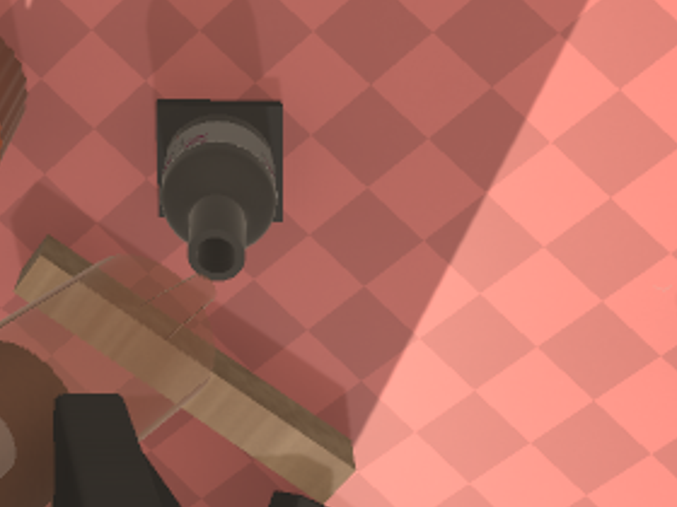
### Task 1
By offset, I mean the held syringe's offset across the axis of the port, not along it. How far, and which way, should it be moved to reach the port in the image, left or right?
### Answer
1.8 mm right
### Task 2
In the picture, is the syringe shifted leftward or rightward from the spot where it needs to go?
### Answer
It's shifted leftward.
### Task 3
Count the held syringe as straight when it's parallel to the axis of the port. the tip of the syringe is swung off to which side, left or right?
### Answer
right
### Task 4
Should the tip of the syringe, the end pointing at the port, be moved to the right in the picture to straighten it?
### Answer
No
